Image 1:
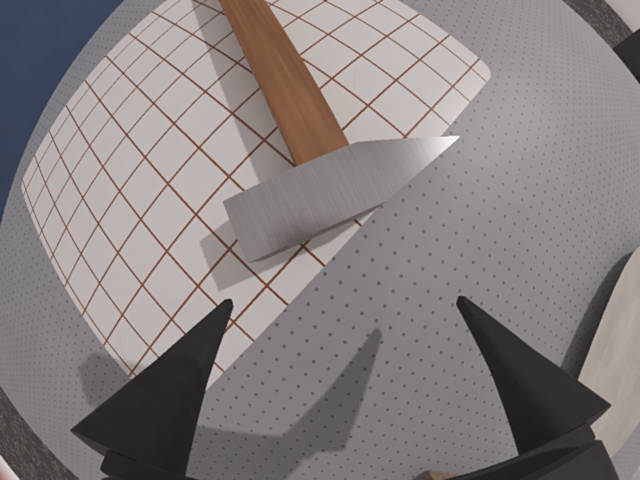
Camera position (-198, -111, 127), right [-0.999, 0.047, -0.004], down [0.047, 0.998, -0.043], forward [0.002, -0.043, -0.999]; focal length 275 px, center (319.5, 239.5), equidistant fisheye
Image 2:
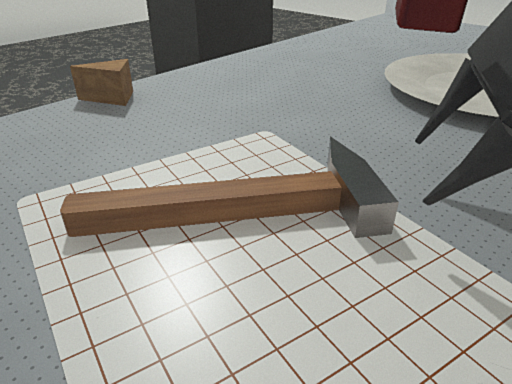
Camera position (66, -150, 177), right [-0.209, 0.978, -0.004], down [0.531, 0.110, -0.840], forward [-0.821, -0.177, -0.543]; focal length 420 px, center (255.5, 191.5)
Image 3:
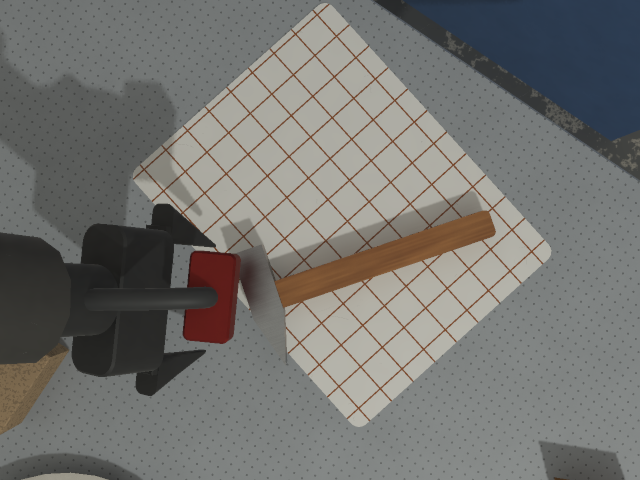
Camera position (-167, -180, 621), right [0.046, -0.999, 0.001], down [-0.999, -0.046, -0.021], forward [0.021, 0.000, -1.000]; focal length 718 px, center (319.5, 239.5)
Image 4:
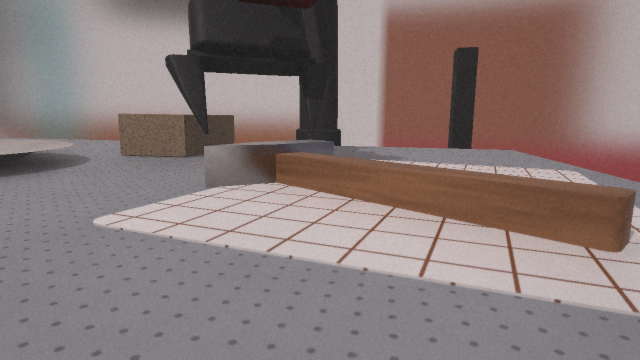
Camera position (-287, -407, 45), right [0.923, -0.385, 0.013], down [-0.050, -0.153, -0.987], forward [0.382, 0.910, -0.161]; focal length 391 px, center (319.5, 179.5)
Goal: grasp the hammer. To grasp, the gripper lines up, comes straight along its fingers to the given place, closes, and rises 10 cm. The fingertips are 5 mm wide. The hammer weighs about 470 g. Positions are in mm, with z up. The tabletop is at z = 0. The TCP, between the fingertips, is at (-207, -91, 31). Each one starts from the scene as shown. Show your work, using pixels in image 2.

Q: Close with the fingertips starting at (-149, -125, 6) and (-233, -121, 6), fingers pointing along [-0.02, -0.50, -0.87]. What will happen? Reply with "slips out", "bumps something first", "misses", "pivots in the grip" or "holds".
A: Open fingertips: (366, 243) and (370, 177)
Their height above the table: 6 mm
Way in: clear.
The fingers overlap it by 25 mm from their tips.
They meet a corner or a slope.
That's too steep for friction to hold.
Answer: slips out

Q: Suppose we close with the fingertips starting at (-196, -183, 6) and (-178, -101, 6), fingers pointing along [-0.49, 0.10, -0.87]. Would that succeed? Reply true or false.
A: Open fingertips: (286, 193) and (402, 220)
Their height above the table: 6 mm
Way in: a finger hits the hammer at (280, 184).
Answer: false
